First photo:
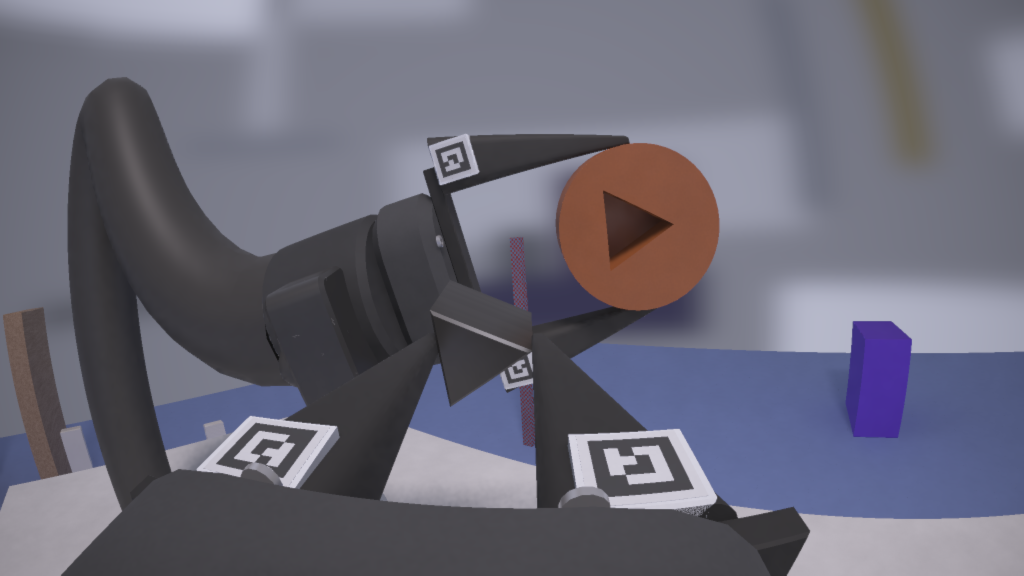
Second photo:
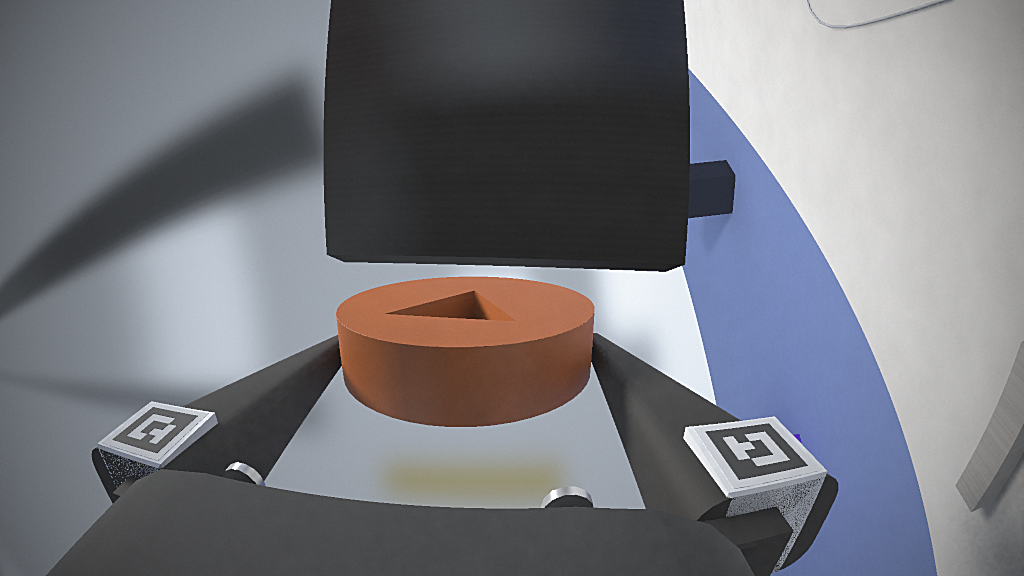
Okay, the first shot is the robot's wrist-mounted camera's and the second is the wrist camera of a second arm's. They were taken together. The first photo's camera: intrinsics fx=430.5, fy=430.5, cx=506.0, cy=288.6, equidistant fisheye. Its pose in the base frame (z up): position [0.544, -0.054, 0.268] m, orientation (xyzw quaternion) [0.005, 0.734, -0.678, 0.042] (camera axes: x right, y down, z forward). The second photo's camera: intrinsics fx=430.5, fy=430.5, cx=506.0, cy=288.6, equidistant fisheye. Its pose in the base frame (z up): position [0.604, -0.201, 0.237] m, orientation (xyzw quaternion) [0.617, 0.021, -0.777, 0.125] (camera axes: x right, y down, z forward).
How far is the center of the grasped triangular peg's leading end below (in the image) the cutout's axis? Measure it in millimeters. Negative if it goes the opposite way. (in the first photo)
30.0

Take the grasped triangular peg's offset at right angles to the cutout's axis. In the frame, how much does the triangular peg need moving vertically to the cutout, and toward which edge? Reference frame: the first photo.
30.0 mm, toward the top edge
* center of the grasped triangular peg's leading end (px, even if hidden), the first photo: (481, 317)
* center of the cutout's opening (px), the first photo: (629, 228)
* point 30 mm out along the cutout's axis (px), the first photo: (651, 239)
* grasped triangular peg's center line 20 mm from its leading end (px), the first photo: (476, 338)
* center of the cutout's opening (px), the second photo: (458, 307)
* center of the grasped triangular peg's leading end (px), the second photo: (509, 252)
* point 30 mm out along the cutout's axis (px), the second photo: (456, 188)
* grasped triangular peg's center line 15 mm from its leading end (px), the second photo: (509, 102)
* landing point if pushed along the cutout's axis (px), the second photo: (507, 450)
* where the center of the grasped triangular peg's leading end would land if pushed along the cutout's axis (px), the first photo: (487, 299)

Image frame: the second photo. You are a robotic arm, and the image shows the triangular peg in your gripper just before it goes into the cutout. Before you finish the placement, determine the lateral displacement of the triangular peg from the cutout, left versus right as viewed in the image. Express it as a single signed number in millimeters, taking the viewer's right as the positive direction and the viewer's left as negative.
+7.5 mm

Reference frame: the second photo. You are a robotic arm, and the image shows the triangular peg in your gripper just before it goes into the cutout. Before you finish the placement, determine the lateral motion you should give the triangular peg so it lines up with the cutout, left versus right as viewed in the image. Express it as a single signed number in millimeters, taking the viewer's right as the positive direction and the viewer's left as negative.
-7.5 mm
